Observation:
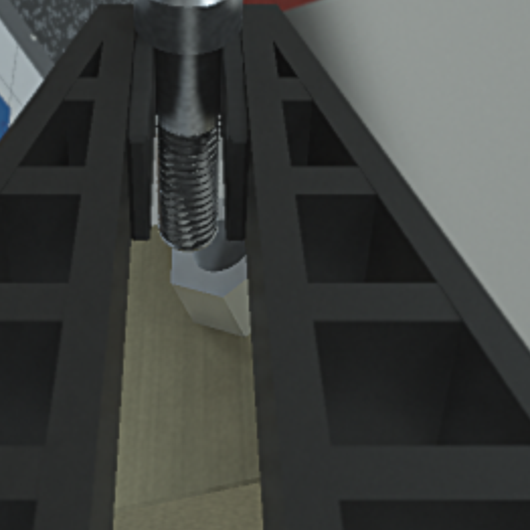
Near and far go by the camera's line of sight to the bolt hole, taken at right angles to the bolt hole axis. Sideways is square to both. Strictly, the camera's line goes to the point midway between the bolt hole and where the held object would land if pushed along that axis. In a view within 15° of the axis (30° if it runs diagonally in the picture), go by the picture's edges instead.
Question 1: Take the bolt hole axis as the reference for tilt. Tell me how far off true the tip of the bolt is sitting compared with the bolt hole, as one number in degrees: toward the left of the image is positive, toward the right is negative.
19.9°
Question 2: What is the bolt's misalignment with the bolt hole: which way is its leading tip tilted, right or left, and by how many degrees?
Left, 19.9 degrees
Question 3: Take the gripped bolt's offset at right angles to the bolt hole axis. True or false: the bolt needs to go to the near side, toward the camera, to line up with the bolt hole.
False
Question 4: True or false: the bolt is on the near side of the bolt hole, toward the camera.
True
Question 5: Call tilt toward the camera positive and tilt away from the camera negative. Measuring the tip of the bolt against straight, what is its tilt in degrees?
-8.1°
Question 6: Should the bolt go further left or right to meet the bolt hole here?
right
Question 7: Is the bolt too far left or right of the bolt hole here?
left
